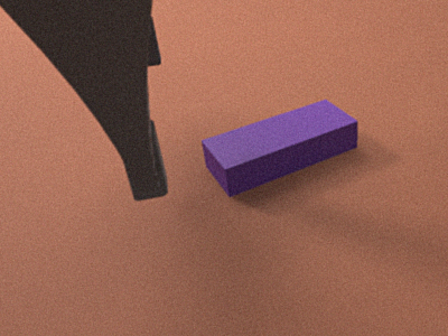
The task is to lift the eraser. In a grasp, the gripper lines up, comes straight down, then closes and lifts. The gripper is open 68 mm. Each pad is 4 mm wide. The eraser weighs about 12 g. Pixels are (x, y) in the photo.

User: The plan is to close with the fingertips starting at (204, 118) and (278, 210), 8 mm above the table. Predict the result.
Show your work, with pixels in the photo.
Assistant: Way in: clear.
The fingers overlap it by 4 mm from their tips.
Width at the pads: 21 mm
Once gripped, the pads press on it head-on.
Weight: about 12 g
Center of mass: (281, 144), 20 mm horizontally from the middle of where it's gripped
The pads can hold that.
Answer: It's held firmly, and lifts cleanly.
